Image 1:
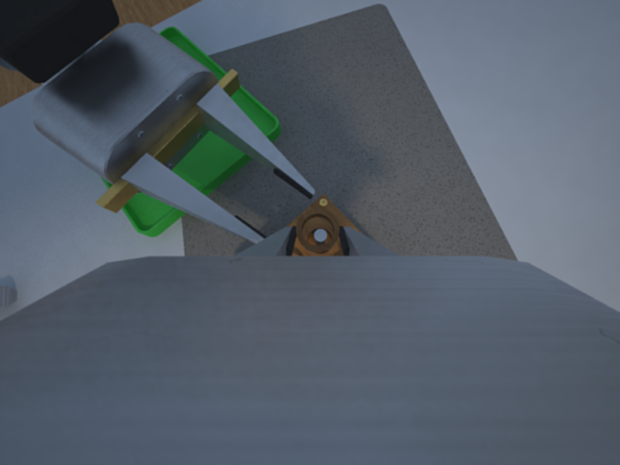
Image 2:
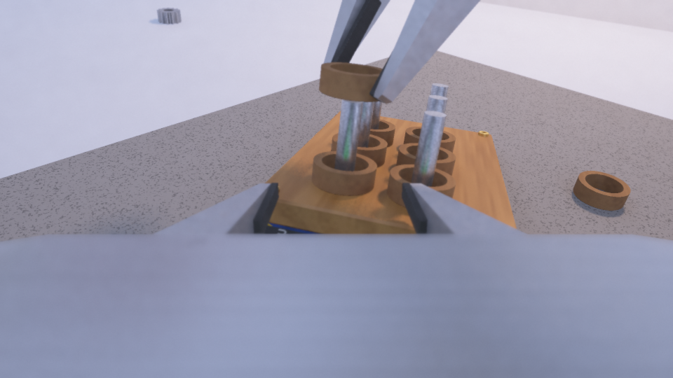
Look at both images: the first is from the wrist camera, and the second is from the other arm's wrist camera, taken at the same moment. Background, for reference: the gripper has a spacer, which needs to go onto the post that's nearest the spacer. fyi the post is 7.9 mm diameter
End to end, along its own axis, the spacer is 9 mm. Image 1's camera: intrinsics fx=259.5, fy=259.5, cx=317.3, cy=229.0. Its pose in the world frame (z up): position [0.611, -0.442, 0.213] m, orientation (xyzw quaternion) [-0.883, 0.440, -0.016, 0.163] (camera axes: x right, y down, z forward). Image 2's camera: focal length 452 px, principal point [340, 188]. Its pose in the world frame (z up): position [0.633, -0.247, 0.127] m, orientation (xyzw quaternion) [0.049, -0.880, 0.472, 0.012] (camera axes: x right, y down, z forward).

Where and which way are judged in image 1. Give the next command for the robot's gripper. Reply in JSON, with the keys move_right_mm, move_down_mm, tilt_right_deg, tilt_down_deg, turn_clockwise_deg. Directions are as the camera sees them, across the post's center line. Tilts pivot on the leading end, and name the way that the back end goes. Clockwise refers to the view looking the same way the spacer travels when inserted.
{"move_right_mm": 1.7, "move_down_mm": 1.5, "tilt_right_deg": 0, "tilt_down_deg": 0, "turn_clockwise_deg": 0}
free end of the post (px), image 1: [320, 235]
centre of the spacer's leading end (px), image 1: [317, 232]
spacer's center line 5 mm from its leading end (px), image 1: [317, 230]
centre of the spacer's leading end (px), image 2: [353, 93]
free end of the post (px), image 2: [352, 100]
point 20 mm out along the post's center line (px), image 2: [359, 43]
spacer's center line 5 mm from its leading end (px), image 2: [354, 79]
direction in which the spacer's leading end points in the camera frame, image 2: [-0.11, 0.91, 0.40]
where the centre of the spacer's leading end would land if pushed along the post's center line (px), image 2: [352, 101]
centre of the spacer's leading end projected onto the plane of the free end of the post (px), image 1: [317, 232]
